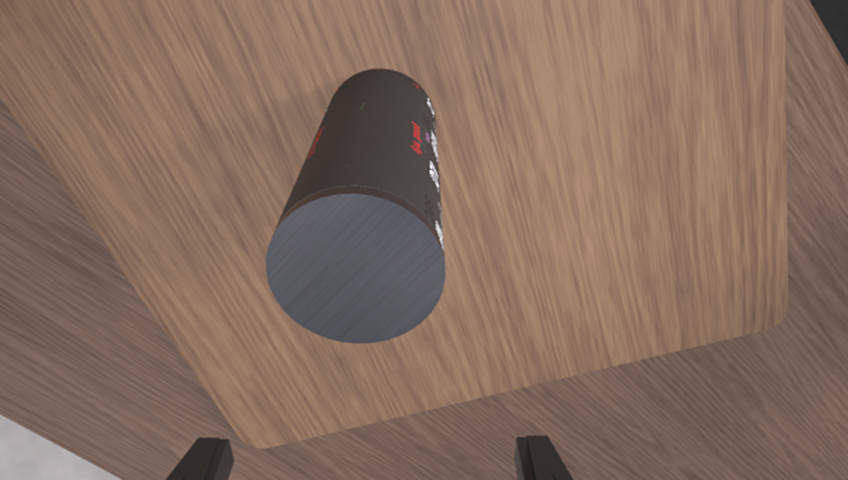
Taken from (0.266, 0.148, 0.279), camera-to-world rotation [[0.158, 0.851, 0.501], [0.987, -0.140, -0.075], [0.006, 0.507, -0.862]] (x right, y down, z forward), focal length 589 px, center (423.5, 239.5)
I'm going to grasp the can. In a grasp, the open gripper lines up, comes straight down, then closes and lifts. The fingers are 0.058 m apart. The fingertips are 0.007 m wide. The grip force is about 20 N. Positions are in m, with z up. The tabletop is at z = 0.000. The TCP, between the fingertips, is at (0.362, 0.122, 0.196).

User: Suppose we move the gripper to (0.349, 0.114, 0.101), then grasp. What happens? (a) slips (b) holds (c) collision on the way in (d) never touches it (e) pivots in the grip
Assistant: b

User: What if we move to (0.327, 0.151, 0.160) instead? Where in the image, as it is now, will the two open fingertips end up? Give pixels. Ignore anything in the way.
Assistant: (349, 200) and (606, 199)

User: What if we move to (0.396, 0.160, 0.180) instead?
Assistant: (437, 473) and (665, 471)

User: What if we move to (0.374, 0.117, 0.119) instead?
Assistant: (292, 285) and (467, 284)

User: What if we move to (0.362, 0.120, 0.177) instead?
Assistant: (247, 381) and (494, 380)

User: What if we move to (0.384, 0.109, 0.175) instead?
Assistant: (234, 445) and (460, 443)

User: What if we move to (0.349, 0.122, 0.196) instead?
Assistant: (211, 405) and (509, 403)
